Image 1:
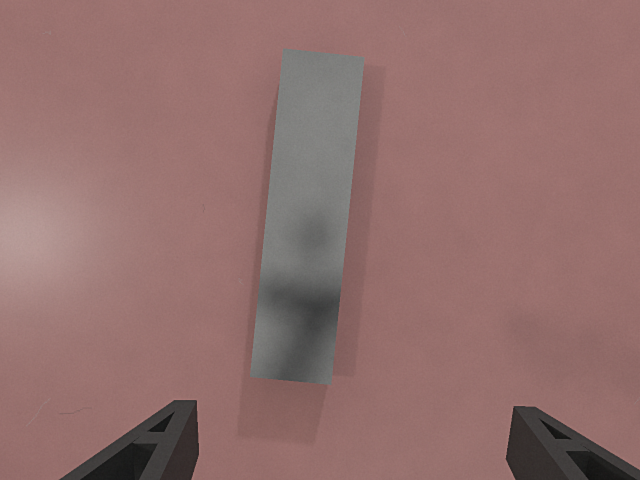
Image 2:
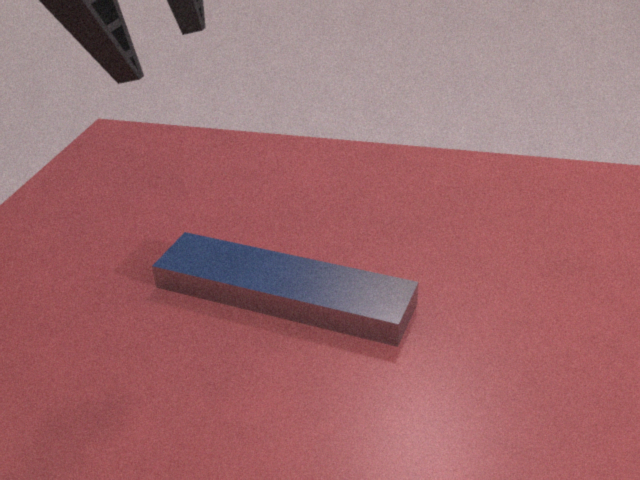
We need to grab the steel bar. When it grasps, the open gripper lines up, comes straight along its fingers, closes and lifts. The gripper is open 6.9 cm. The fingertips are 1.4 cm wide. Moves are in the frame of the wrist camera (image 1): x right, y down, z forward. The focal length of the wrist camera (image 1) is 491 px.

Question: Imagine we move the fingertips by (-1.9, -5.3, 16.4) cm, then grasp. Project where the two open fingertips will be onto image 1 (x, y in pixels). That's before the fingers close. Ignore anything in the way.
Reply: (237, 219) and (361, 222)

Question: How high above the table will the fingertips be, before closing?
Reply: 0.7 cm

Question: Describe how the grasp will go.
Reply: It's held firmly, and lifts cleanly.
